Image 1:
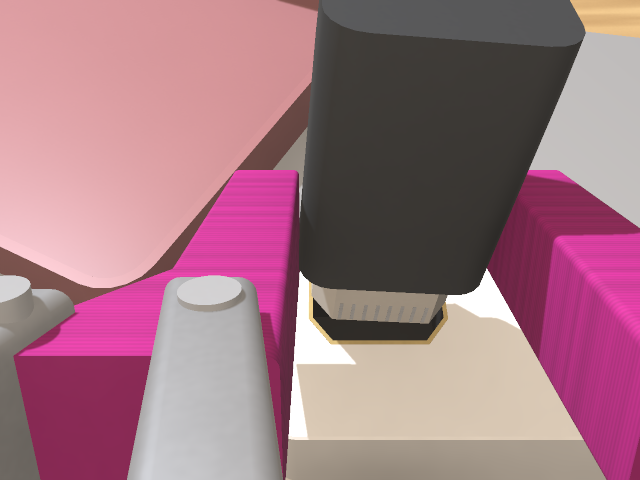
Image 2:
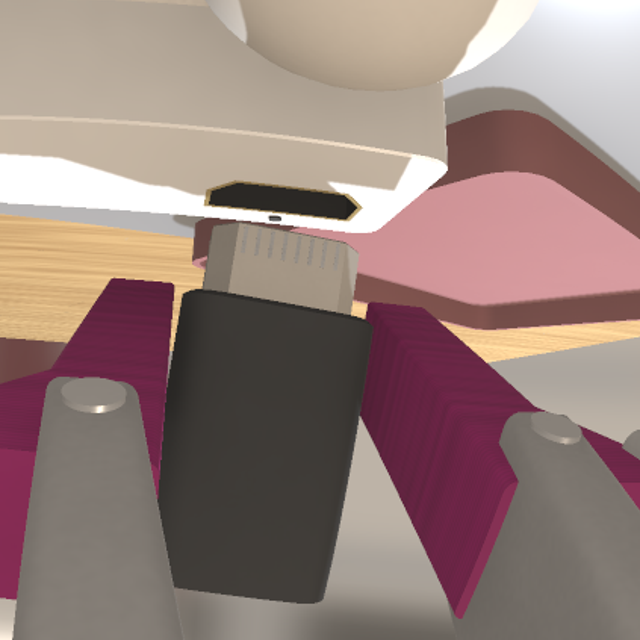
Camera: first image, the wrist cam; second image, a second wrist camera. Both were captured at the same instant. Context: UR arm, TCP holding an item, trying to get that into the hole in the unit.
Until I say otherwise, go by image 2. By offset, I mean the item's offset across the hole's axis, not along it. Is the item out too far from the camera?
No
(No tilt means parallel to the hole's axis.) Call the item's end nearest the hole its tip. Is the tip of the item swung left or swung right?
It's swung right.
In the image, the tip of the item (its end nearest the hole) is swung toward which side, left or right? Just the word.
right
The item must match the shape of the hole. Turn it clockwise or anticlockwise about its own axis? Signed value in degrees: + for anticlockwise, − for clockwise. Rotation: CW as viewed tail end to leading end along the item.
0
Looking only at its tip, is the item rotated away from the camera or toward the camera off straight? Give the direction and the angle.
Toward the camera, 2°
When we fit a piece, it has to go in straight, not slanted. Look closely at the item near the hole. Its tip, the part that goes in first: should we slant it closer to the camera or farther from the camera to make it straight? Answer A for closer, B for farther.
B
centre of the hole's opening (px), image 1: [377, 311]
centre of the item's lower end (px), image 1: [378, 294]
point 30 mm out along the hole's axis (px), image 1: [395, 174]
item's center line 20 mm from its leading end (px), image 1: [401, 197]
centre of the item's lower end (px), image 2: [286, 239]
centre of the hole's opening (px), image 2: [284, 200]
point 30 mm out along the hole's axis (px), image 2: [270, 420]
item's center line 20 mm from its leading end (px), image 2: [263, 386]
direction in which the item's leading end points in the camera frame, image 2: [0.16, -0.99, 0.03]
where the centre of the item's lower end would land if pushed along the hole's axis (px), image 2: [288, 199]
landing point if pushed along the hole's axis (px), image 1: [375, 315]
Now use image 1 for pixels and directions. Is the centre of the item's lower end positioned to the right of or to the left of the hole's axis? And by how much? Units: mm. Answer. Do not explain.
0.3 mm left
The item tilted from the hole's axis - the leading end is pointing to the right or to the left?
left
